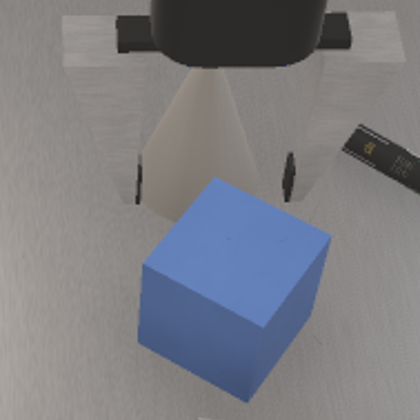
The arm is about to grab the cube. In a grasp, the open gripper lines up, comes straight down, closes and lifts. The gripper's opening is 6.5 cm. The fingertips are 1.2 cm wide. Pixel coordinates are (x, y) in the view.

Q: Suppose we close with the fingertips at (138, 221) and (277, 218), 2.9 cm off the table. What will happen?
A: It slips out as the fingers close.
